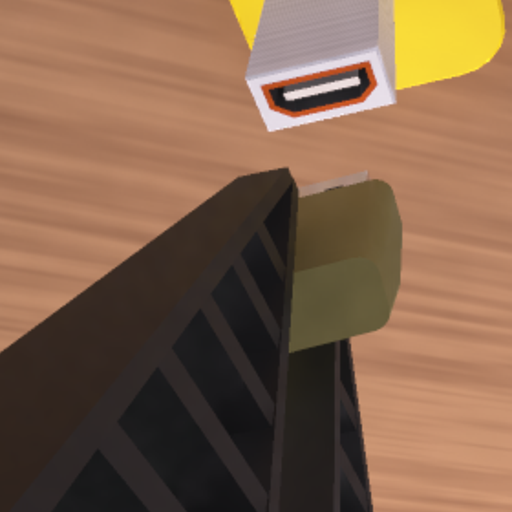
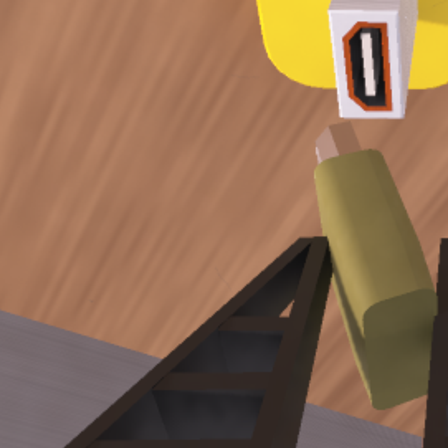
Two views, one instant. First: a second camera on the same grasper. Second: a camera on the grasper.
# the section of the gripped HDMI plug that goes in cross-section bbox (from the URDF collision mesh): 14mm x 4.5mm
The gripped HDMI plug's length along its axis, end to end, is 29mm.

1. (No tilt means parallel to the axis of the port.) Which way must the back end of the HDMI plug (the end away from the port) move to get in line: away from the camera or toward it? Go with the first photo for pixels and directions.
Away from the camera
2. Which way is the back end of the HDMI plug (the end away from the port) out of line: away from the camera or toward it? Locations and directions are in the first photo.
Toward it
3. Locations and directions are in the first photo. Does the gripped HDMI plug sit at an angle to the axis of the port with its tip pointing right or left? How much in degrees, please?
5 degrees right
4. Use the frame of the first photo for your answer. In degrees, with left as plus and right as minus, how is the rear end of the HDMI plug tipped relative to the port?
+5°
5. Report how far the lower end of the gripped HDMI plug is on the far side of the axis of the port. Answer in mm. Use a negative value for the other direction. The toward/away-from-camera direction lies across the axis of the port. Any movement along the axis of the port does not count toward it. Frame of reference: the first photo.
+1.2
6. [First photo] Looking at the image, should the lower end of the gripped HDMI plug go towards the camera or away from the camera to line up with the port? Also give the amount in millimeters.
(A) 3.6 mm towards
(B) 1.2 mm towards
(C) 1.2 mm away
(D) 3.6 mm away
B
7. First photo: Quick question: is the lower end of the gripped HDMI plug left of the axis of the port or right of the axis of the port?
Right
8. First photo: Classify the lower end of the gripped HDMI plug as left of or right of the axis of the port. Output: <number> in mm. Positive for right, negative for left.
+0.9
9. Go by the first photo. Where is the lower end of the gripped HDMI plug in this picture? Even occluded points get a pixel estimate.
(317, 200)
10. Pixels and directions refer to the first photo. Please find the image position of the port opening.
(321, 91)
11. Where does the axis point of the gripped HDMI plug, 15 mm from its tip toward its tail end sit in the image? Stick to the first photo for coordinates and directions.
(301, 250)
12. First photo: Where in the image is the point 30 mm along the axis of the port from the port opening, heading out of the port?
(305, 238)
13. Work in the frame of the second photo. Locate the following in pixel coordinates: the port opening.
(367, 68)
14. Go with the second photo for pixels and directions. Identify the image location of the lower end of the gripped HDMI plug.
(336, 164)
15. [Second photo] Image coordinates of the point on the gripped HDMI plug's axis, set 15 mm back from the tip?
(366, 249)
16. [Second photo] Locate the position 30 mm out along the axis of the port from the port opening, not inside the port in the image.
(338, 205)
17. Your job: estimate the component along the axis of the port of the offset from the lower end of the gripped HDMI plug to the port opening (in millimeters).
22.0
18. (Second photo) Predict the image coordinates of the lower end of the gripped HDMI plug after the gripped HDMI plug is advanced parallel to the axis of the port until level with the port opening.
(358, 70)
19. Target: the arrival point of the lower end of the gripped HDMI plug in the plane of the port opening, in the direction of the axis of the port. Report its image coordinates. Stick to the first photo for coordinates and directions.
(327, 99)
